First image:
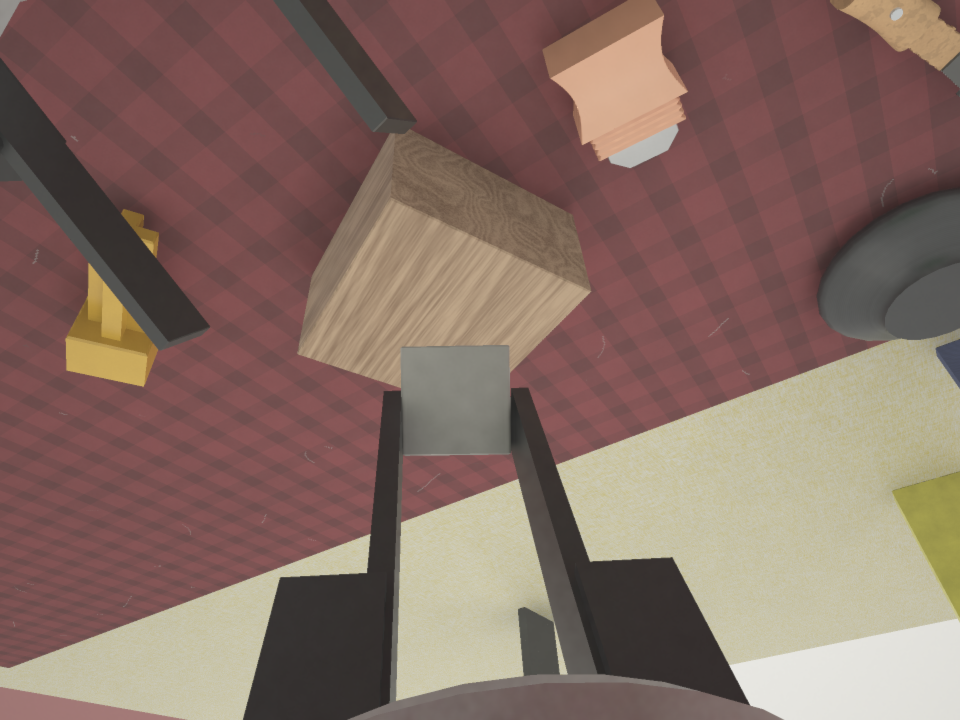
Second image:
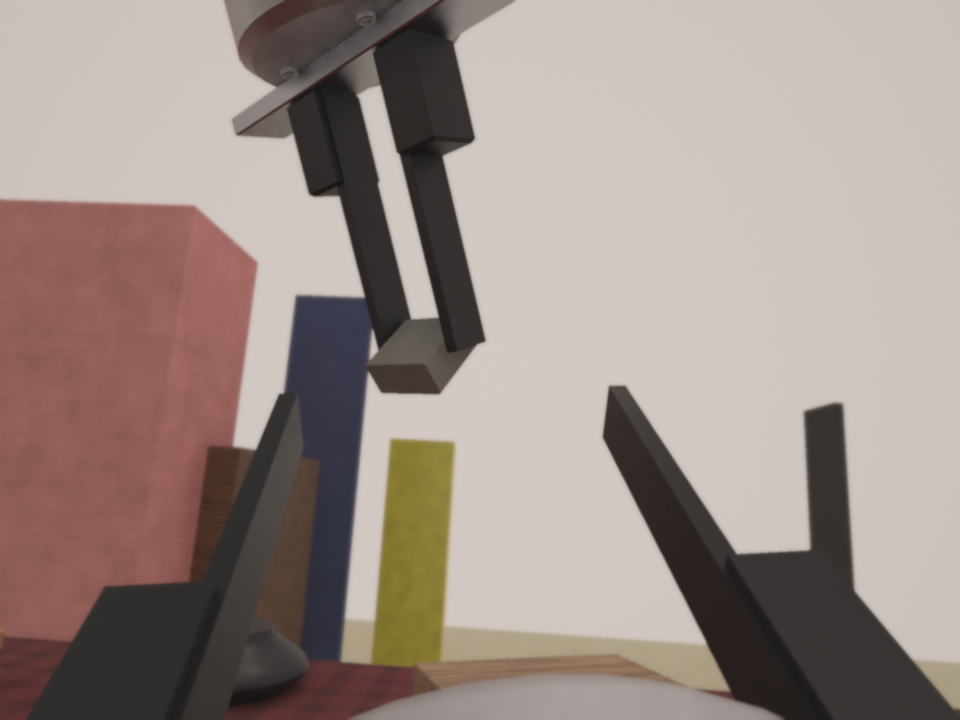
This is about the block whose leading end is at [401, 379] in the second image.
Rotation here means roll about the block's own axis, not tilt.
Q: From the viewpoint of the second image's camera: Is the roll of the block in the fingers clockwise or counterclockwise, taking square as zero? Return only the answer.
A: Clockwise

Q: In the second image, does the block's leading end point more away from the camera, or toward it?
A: Toward
